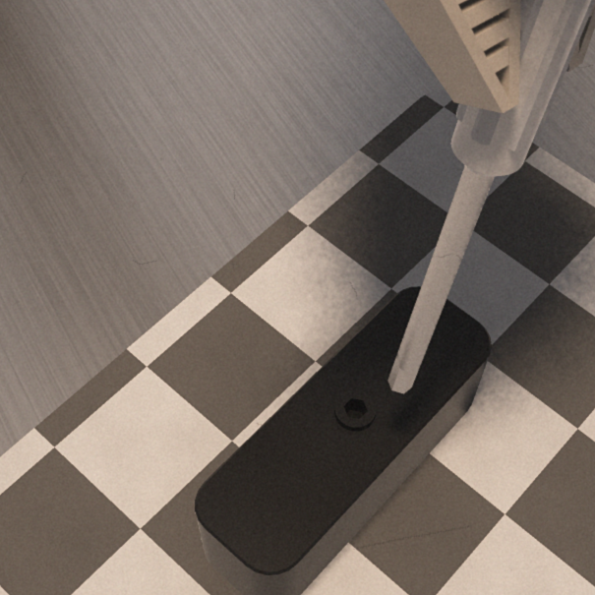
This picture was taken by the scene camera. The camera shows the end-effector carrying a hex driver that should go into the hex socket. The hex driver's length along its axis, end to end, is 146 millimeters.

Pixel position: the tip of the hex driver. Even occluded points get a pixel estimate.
(399, 384)

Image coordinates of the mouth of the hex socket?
(355, 408)

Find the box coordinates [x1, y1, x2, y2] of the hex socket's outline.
[344, 398, 367, 418]

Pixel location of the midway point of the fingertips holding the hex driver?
(519, 82)

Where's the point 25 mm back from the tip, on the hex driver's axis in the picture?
(422, 324)

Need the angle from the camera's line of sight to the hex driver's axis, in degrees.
39

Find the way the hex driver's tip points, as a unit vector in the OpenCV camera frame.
[-0.16, 0.63, 0.76]

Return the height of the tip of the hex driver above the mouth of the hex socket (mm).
29.7

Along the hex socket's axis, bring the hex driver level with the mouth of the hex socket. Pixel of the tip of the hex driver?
(389, 432)

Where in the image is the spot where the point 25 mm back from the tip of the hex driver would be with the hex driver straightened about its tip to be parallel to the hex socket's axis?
(409, 337)

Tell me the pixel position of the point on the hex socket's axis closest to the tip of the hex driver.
(362, 359)

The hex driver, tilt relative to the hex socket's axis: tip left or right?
Left

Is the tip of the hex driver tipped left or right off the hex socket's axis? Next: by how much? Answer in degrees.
6° left

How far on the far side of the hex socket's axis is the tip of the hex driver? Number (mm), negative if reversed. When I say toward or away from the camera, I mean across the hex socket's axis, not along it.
-5.6

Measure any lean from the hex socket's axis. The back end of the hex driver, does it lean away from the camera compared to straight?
Yes

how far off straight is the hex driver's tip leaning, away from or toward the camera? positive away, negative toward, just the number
-10°
